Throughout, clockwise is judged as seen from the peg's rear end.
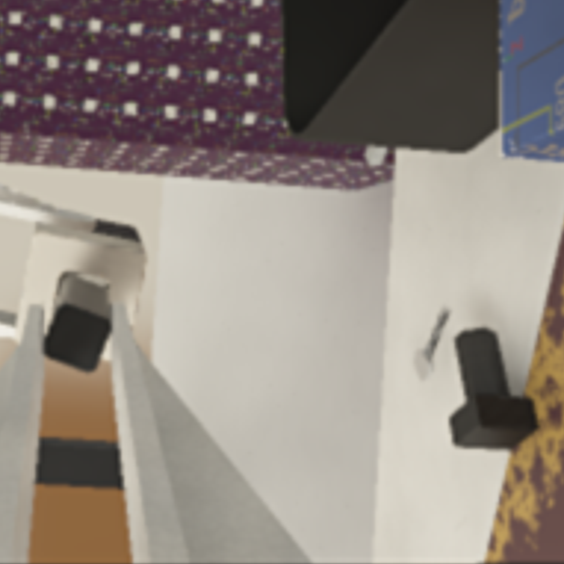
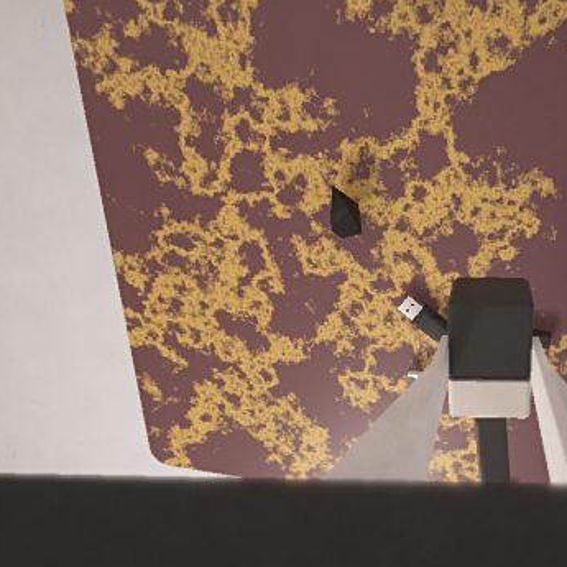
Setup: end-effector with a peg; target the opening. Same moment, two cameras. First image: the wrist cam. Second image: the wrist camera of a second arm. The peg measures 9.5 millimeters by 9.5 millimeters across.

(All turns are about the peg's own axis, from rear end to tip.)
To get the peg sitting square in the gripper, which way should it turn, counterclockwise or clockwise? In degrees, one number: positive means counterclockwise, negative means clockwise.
+22
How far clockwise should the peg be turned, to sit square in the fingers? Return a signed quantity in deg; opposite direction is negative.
-22
